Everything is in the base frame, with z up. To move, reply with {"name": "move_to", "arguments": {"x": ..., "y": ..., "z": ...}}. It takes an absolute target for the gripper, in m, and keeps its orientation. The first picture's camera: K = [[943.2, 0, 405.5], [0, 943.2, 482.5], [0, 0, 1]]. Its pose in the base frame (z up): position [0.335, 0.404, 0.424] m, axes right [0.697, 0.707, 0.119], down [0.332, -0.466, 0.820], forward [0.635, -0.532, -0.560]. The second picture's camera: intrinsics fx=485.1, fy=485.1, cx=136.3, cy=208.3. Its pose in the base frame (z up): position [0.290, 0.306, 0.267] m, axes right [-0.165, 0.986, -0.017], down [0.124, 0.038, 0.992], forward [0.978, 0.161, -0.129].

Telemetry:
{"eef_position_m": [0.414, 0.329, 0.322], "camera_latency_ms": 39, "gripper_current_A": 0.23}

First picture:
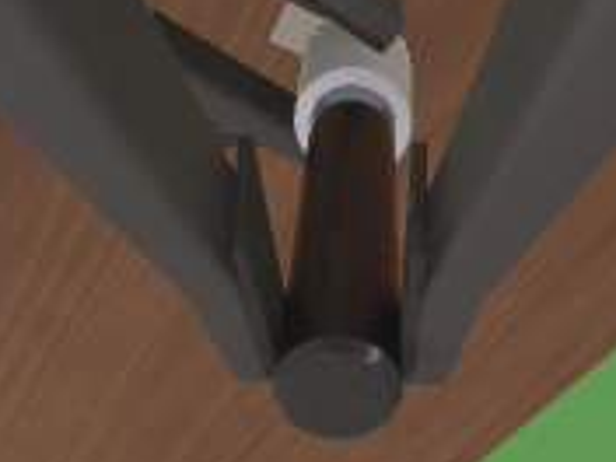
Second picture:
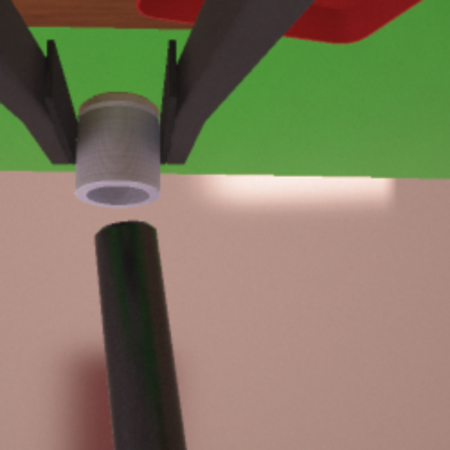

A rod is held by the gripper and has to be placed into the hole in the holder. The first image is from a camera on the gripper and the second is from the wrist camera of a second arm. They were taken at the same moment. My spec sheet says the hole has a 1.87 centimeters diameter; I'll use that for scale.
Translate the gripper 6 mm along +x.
{"name": "move_to", "arguments": {"x": 0.420, "y": 0.329, "z": 0.322}}
